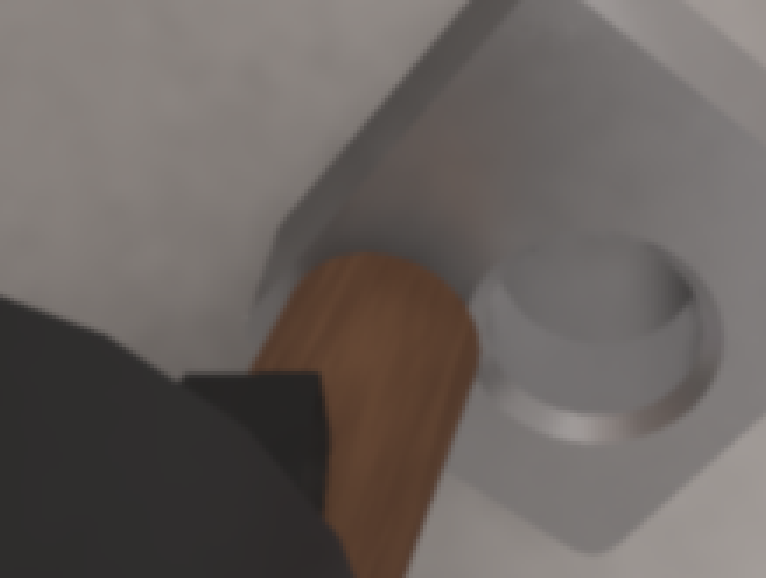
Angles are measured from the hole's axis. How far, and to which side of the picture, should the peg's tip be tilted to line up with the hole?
6° to the left
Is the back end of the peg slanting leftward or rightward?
It slants leftward.
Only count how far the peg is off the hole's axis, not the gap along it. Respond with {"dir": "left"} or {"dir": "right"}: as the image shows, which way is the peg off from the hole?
{"dir": "left"}
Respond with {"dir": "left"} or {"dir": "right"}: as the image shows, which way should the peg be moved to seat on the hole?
{"dir": "right"}
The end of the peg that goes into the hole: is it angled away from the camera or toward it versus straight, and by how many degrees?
Away from the camera, 3°
